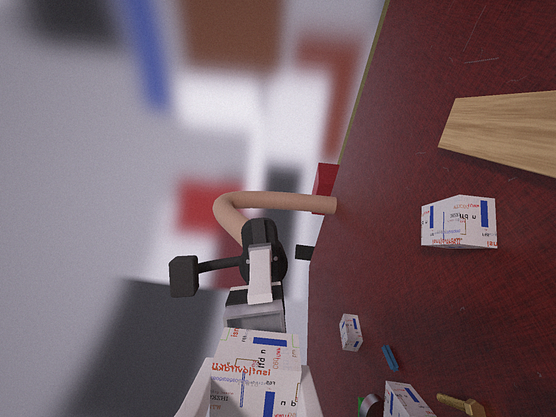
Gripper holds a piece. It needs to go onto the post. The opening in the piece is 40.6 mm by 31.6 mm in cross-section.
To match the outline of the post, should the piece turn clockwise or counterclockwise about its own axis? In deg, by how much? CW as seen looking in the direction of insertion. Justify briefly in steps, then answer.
Across its leading end, its midline runs from [223, 351] to [294, 358]
Matched to the post, that would run from [223, 357] to [295, 352]
So it's rolled about 11° clockwise
Answer: Counterclockwise, 11°
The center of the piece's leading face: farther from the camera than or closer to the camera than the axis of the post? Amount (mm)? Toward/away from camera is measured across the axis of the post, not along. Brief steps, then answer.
Leading end at [259, 355], post at [255, 335]
Gap along the axis ≈ 11.8 mm
Pushed straight on, it lands at [259, 342]
Its miss has a component of 6.4 px farther from the camera
Scale that way ≈ 1.5 px/mm
Offset = 6.4 / 1.5 = 4.3 mm
Answer: Farther, 4.3 mm
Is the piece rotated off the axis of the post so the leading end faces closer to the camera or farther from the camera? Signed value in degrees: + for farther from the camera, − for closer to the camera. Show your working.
If it were straight, the piece would be seen about 36° from end-on
It's seen about 45° from end-on
Its back end leans 45 - 36 = 9° farther from the camera, so its leading end points closer to the camera
Answer: -9
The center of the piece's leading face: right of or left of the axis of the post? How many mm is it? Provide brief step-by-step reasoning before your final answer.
Leading end at [259, 355], post at [255, 335]
Gap along the axis ≈ 11.8 mm
Pushed straight on, it lands at [259, 342]
Its miss has a component of 4.1 px right
Scale that way ≈ 1.56 px/mm
Offset = 4.1 / 1.56 = 2.6 mm
Answer: Right, 2.6 mm
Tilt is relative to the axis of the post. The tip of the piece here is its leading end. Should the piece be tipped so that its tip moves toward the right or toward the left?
Its tip should move toward the left.
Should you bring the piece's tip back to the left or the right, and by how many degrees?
The left, 4°
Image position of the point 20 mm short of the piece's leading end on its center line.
[254, 388]
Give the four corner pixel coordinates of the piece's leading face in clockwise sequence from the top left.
[224, 326], [298, 334], [291, 382], [221, 375]
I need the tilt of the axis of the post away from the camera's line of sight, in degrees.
33°
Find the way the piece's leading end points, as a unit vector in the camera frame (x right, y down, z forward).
[0.02, -0.19, 0.98]
